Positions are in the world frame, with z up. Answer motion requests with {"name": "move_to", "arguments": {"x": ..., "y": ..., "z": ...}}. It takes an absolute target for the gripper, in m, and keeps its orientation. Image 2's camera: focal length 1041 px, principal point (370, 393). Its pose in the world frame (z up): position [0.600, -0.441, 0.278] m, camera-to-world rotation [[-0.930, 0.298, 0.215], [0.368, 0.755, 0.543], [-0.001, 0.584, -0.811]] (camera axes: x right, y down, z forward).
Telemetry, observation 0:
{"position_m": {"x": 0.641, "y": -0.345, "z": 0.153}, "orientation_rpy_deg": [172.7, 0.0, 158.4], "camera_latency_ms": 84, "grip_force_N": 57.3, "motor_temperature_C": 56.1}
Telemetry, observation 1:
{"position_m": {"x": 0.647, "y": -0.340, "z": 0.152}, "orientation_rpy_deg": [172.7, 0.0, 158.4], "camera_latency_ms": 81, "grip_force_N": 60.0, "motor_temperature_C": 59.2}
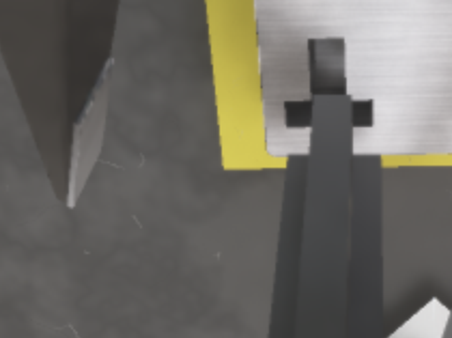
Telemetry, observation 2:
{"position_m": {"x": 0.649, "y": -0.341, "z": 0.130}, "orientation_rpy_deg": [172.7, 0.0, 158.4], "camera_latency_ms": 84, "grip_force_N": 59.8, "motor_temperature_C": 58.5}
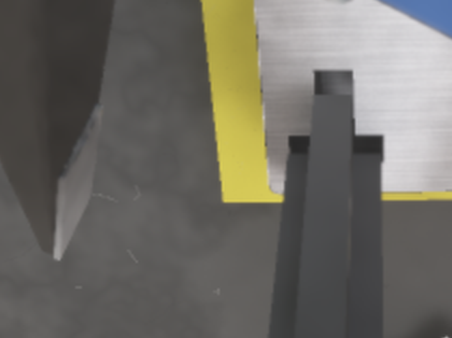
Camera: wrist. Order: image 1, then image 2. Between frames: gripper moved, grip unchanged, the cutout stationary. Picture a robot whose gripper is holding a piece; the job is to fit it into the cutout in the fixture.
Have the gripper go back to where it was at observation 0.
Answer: {"name": "move_to", "arguments": {"x": 0.641, "y": -0.345, "z": 0.153}}
